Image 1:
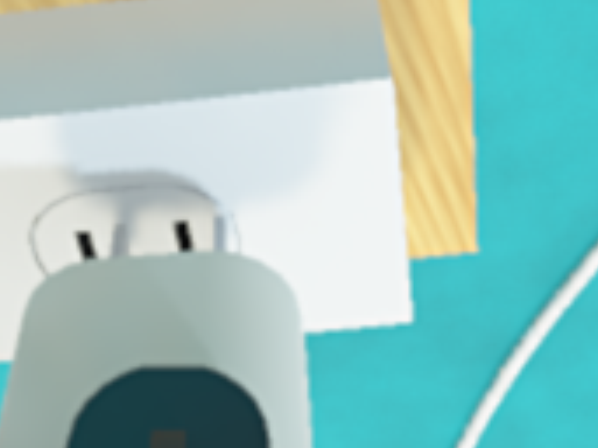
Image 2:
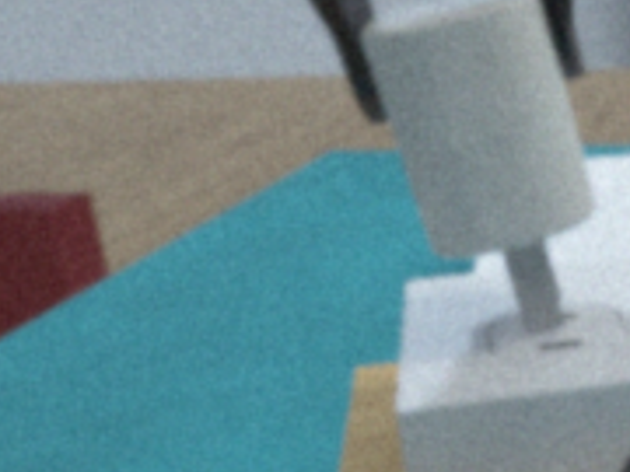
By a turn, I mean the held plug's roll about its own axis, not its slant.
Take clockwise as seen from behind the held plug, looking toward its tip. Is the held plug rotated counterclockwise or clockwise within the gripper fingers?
Counterclockwise
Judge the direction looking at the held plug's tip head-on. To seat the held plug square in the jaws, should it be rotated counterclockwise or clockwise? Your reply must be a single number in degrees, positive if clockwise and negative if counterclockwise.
-5
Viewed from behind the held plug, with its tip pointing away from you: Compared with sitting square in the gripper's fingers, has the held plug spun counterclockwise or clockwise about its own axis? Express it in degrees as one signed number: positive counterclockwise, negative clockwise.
5
